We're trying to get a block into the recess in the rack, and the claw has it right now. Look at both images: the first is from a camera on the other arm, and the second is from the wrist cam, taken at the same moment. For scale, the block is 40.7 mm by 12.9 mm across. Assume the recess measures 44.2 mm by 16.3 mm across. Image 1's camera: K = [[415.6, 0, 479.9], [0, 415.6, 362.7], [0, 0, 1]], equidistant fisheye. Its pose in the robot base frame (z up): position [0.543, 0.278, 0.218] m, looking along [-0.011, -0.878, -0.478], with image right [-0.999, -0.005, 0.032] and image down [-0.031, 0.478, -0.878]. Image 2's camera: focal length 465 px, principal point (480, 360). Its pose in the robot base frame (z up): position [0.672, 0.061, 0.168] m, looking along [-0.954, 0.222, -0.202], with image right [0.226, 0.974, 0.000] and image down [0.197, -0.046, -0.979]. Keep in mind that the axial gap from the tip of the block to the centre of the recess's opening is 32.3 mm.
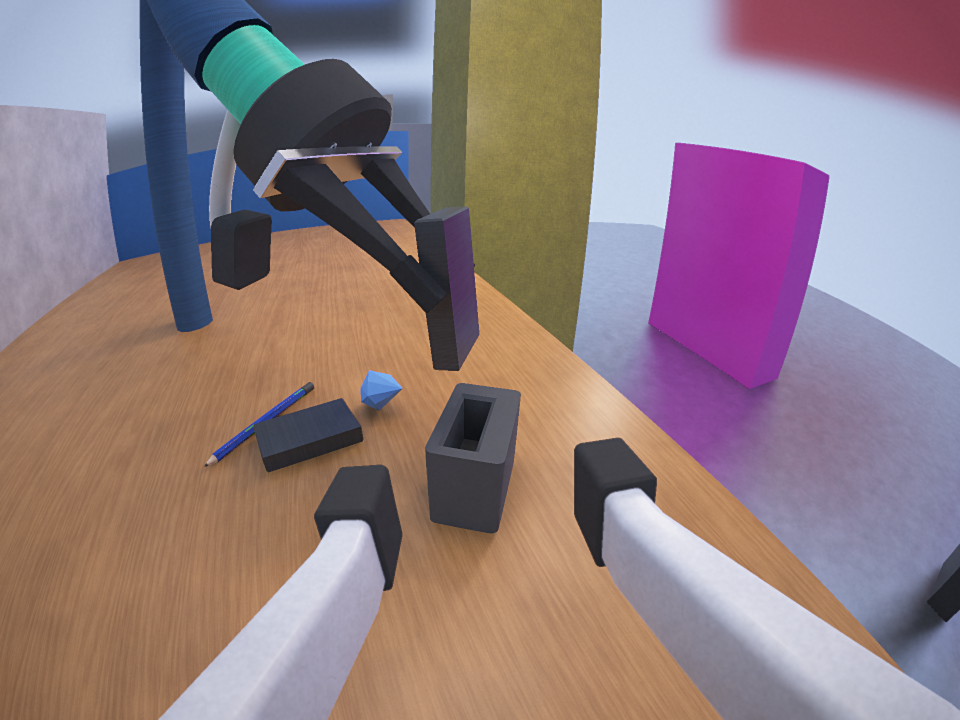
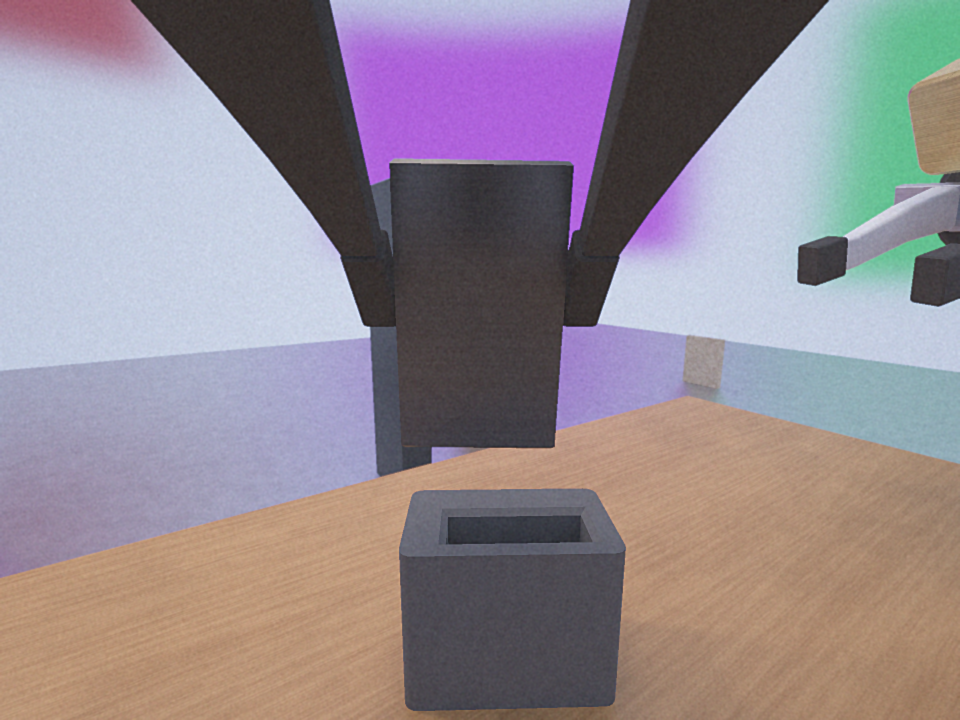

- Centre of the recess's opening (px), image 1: (469, 419)
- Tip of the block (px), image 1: (458, 352)
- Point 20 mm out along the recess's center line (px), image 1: (470, 387)
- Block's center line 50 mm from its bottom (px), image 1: (448, 257)
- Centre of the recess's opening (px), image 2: (517, 524)
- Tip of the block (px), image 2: (478, 438)
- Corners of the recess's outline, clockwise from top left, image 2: (447, 511), (581, 509), (594, 538), (445, 540)
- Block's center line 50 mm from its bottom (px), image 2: (480, 255)
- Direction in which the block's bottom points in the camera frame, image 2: [-0.01, 0.95, 0.31]
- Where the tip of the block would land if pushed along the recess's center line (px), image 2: (478, 542)
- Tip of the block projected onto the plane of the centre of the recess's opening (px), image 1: (458, 404)
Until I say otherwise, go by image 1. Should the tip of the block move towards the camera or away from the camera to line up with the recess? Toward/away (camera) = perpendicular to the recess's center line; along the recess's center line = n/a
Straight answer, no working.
Towards
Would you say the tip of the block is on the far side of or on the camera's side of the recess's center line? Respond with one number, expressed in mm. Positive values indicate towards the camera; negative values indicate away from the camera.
-14.3
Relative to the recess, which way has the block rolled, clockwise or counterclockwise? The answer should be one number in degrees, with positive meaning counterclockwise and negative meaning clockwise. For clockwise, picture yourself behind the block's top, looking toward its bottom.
-1
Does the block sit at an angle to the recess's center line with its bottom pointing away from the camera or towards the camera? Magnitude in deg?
Towards, 1°
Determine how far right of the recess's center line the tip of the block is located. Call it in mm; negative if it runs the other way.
-6.2
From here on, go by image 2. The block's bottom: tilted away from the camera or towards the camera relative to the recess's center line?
Away
